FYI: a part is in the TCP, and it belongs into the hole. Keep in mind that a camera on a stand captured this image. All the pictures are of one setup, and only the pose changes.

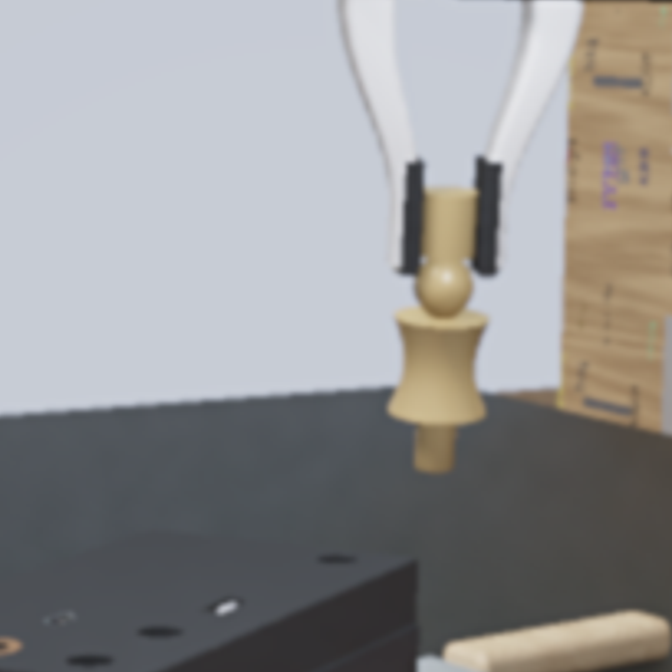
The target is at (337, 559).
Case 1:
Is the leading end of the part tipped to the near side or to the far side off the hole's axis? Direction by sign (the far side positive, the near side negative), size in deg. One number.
6
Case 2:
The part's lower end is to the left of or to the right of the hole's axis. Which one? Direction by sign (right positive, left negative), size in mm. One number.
23.7
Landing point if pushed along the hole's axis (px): (431, 579)
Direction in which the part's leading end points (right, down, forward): [-0.04, 0.95, 0.32]
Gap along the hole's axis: 28.0 mm

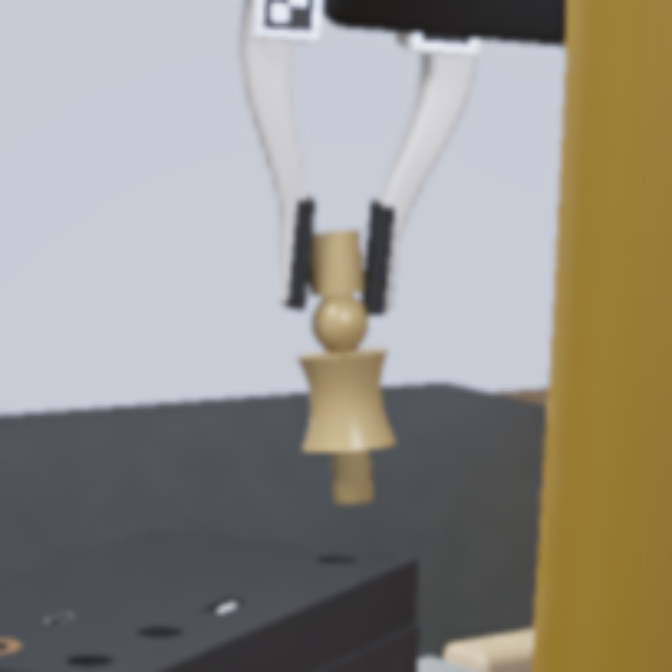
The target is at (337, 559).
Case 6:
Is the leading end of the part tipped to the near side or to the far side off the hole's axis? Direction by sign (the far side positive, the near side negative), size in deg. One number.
-3
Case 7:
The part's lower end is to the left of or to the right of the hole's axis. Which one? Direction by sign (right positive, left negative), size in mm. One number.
4.0
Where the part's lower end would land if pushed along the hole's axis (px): (352, 559)
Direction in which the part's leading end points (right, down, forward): [0.08, 0.98, 0.15]
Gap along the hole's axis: 15.1 mm
